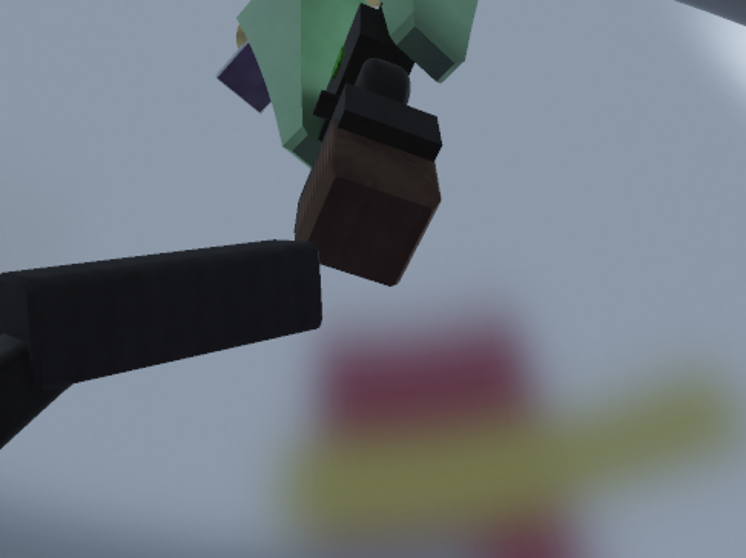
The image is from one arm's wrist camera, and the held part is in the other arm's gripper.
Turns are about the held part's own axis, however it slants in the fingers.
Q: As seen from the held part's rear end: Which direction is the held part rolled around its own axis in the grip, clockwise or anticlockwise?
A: Clockwise
